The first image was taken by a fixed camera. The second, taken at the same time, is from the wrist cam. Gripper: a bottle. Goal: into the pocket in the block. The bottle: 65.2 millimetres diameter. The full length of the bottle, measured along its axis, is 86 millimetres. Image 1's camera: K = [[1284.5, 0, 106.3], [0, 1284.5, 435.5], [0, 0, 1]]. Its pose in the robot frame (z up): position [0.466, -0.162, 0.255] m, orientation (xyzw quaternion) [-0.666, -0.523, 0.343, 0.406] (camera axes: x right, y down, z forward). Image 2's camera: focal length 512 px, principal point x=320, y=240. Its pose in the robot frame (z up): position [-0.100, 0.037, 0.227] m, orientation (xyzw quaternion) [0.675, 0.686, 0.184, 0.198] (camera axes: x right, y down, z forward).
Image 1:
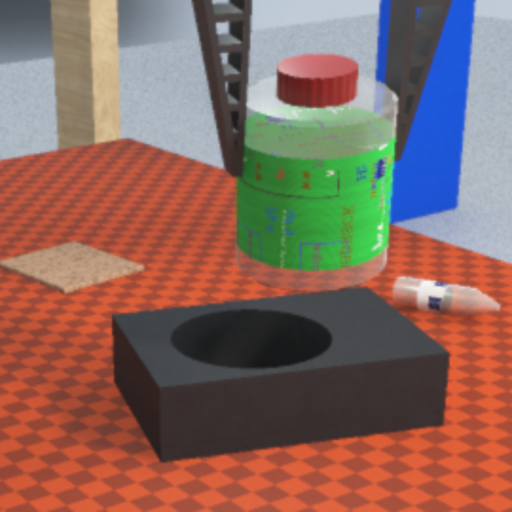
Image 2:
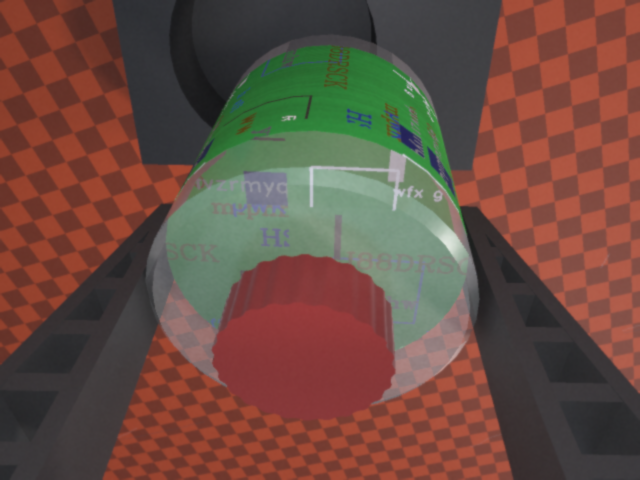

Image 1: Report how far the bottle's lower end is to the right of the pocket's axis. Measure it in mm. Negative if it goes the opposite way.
26

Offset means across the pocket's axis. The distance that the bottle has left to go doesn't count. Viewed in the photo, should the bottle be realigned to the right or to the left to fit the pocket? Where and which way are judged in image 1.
Left

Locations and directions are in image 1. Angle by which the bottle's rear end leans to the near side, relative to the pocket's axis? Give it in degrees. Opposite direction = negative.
7

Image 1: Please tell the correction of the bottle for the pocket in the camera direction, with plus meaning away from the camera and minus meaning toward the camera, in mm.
+9 mm
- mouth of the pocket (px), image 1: x=250, y=337
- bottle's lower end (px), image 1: x=310, y=261
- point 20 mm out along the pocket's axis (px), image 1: x=251, y=296
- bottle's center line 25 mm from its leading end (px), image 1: x=312, y=208
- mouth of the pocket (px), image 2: x=273, y=55
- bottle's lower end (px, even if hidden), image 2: x=330, y=141
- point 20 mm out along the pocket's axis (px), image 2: x=267, y=68
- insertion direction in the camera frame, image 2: [0.02, -0.52, 0.85]
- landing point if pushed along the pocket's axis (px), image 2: x=330, y=103
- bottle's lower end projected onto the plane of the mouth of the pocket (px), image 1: x=307, y=345
